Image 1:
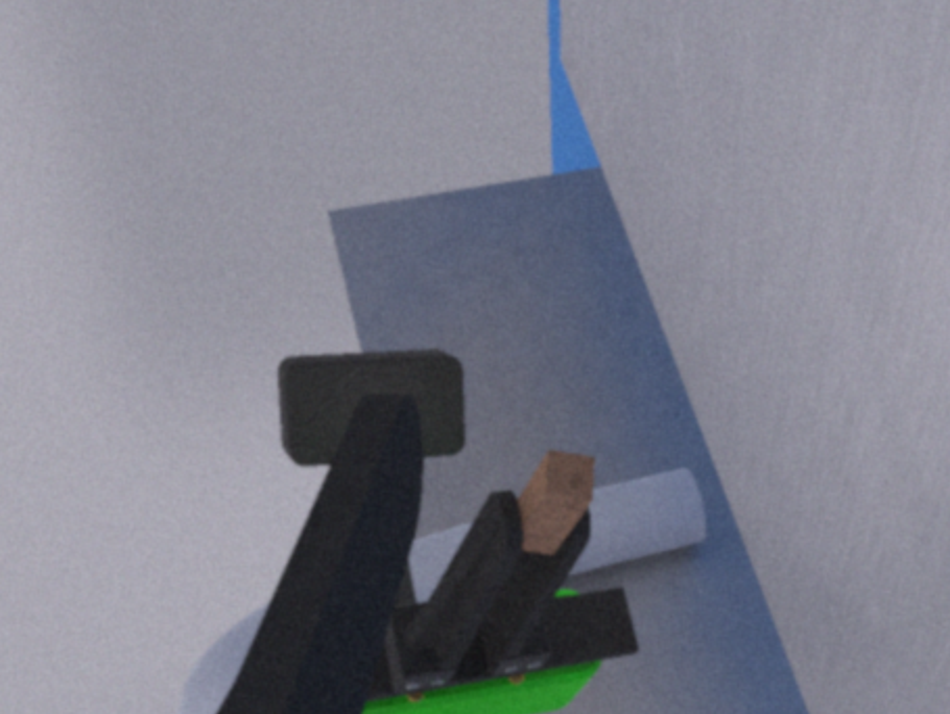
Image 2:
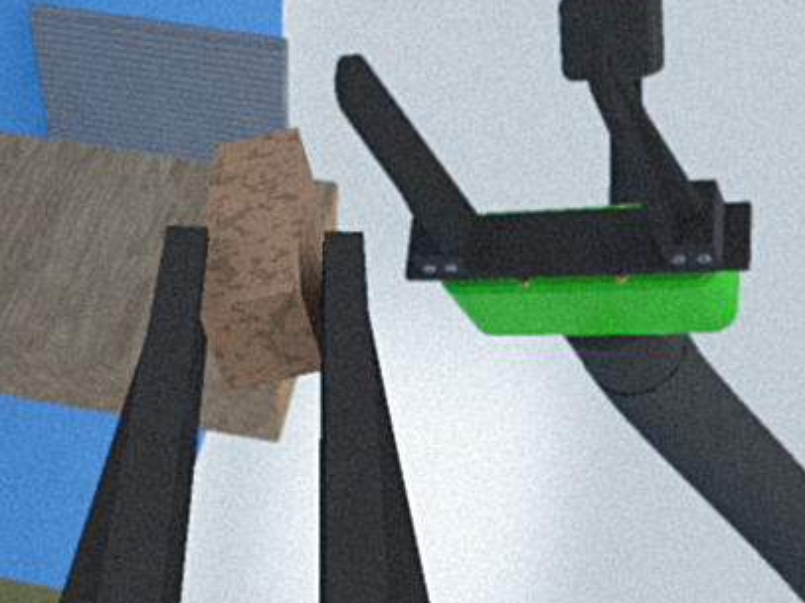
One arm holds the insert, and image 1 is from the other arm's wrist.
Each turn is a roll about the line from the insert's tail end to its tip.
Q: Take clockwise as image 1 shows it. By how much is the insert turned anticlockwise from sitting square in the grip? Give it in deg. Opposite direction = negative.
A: -16.3
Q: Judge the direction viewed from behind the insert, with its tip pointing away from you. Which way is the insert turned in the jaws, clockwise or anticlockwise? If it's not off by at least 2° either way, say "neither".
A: Anticlockwise
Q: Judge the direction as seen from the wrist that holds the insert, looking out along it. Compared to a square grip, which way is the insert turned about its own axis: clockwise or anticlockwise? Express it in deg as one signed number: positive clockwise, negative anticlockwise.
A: -16.3
